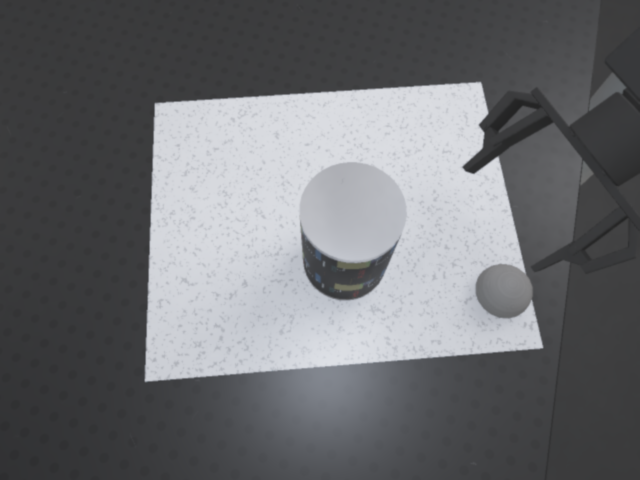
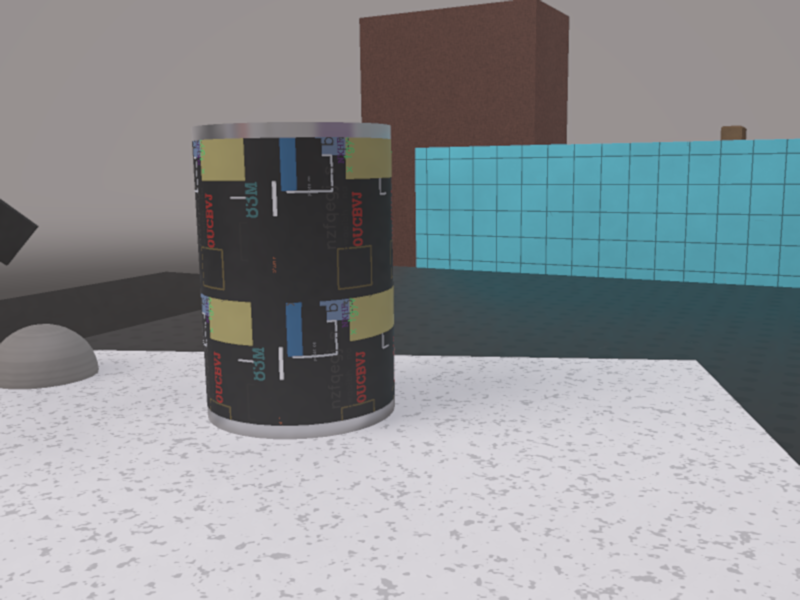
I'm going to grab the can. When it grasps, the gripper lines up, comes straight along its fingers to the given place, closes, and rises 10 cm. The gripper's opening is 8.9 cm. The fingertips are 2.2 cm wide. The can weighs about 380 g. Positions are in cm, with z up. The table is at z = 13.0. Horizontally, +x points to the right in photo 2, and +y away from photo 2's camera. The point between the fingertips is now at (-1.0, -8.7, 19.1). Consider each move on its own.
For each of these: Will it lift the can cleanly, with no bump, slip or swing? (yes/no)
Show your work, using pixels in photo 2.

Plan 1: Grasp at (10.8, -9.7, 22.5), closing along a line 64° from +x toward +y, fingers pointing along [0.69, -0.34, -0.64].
Open fingertips: (210, 169) and (346, 166)
Their height above the table: 9.5 cm
Way in: clear.
The fingers overlap it by 3.6 cm from their tips.
Width at the pads: 7.3 cm
Once gripped, the pads press on it head-on.
Weight: about 380 g
Center of mass: (297, 271)
The pads can hold that.
Answer: yes

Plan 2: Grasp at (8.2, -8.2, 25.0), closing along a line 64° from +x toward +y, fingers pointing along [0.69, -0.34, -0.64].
Open fingertips: (140, 97) and (287, 110)
Their height above the table: 12.0 cm
Way in: clear.
Between the pads: nothing. They close 0.3 cm short of it.
Answer: no

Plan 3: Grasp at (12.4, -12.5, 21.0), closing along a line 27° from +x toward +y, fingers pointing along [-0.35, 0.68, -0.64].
Open fingertips: (195, 215) and (434, 205)
Their height above the table: 8.0 cm
Way in: clear.
The fingers overlap it by 1.7 cm from their tips.
They meet a corner or a slope.
That's too steep for friction to hold.
Answer: no

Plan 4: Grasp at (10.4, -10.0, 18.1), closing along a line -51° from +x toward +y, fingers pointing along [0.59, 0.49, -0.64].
Open fingertips: (225, 271) and (345, 295)
Their height above the table: 5.1 cm
Way in: clear.
The fingers overlap it by 4.8 cm from their tips.
Width at the pads: 7.3 cm
Once gripped, the pads press on it head-on.
Weight: about 380 g
Center of mass: (297, 271)
The pads can hold that.
Answer: yes

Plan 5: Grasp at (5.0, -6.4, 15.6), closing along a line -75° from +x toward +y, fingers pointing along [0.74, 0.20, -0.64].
Open fingertips: (171, 310) and (167, 350)
Their height above the table: 2.6 cm
Way in: clear.
Between the pads: nothing. They close 0.9 cm short of it.
Answer: no
